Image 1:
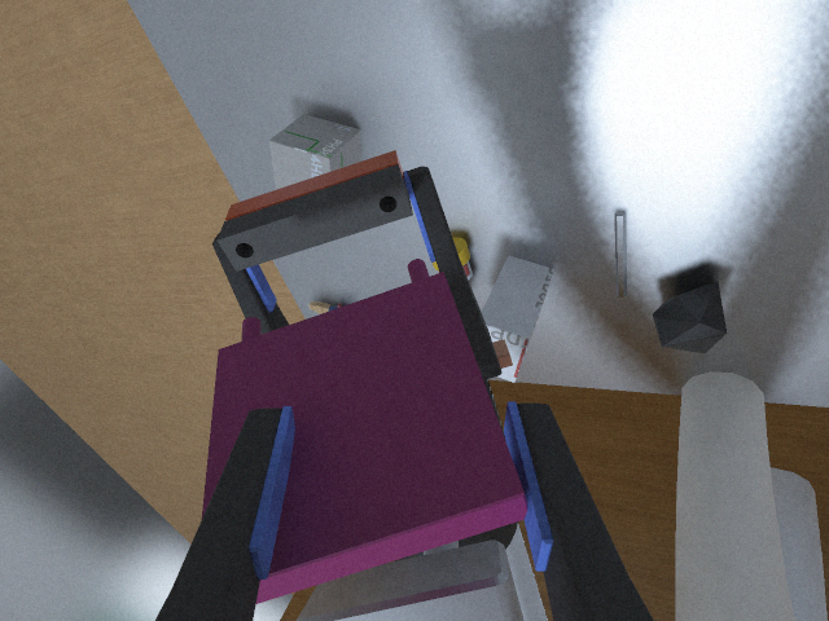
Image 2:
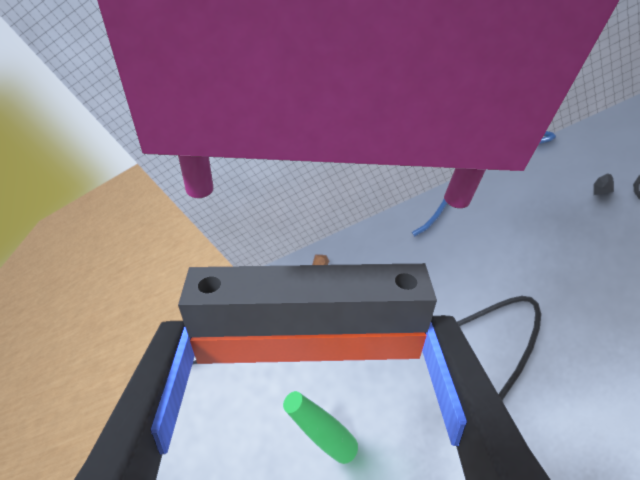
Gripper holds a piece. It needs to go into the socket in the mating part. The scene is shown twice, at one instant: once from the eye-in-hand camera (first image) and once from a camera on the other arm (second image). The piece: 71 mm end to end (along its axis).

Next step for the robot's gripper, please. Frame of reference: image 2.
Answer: Swing the piece's rear end 3.9° left and 7.1° away from the camera, pivoting on its leading end. Shift the piece 4.6 mm left and 5.6 mm away from the camera. Then push it straight in.

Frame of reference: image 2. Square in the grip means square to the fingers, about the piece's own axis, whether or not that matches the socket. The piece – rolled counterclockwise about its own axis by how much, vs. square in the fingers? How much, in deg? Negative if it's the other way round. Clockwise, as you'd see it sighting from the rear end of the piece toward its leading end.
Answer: 16.4

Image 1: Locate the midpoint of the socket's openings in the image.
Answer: (315, 227)

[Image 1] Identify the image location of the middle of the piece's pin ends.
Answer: (333, 293)

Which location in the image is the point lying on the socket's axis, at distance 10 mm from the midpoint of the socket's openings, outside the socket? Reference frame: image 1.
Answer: (313, 244)

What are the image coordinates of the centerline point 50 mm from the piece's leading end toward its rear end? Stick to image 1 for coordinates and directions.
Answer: (353, 455)

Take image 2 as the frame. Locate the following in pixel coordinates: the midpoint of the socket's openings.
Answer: (308, 283)

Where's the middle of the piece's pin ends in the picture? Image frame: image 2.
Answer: (330, 196)

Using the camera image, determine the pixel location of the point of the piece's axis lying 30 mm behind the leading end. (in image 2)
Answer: (352, 26)

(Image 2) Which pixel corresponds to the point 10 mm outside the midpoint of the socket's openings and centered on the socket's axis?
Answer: (307, 252)

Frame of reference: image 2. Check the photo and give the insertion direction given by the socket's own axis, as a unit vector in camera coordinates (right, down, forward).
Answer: [-0.01, 0.76, 0.65]

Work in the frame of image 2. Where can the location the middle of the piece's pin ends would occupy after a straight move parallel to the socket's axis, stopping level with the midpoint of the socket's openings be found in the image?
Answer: (327, 301)

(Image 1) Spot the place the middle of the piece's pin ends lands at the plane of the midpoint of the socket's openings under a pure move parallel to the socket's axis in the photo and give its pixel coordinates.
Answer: (335, 238)
